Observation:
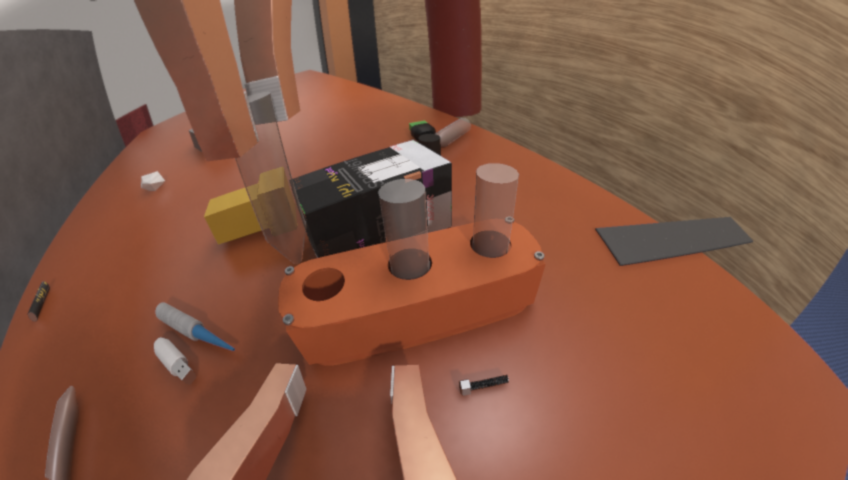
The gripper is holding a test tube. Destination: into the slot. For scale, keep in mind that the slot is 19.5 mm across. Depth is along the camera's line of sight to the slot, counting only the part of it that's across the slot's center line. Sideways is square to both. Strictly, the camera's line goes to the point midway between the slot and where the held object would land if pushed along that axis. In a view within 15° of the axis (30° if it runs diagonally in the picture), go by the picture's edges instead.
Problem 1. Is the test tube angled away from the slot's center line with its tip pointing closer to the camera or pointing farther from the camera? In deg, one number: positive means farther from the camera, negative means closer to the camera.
-1
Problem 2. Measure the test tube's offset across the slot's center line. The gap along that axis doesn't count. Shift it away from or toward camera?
Toward
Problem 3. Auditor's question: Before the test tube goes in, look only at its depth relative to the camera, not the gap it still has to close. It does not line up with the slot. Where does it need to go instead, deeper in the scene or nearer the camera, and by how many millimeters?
Nearer the camera, 5.1 mm
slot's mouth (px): x=323, y=283
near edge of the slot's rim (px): x=330, y=298
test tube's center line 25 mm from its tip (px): x=278, y=210
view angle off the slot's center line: 46°
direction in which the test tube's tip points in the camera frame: [0.05, 0.77, 0.63]
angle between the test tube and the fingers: 1°
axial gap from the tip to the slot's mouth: 12.9 mm
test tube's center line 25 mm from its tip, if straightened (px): x=277, y=210
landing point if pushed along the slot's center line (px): x=306, y=282
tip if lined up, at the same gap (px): x=314, y=262
